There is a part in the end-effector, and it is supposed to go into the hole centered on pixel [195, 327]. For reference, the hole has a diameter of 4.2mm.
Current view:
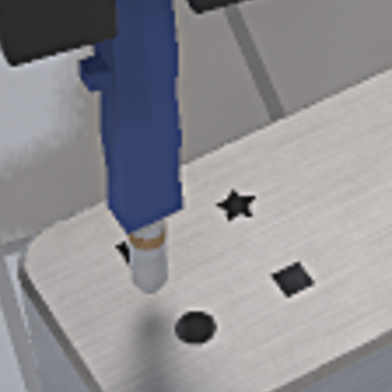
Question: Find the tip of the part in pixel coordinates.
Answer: (150, 286)
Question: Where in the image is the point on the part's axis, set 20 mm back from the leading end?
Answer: (142, 155)
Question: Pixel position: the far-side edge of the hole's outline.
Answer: (193, 311)
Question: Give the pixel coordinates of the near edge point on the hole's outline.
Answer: (197, 344)
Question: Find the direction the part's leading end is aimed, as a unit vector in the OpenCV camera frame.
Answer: [-0.03, 0.62, 0.78]
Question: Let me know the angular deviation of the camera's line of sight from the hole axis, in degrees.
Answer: 35.4°
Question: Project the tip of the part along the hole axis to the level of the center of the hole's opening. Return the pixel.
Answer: (151, 300)
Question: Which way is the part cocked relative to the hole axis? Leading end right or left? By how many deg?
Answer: Left, 1.9°
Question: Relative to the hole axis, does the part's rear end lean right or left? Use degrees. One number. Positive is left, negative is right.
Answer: -1.9
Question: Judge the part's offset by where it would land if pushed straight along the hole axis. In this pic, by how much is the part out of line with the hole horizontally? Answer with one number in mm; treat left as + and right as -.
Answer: +4.1 mm
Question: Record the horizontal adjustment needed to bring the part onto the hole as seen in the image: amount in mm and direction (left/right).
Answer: 4.1 mm right
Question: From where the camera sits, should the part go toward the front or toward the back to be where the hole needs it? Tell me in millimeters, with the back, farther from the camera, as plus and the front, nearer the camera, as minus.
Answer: -3.9 mm
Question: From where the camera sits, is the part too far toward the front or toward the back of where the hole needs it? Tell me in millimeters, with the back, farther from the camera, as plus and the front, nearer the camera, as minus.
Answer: +3.9 mm
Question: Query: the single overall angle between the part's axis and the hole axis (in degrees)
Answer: 1.9°
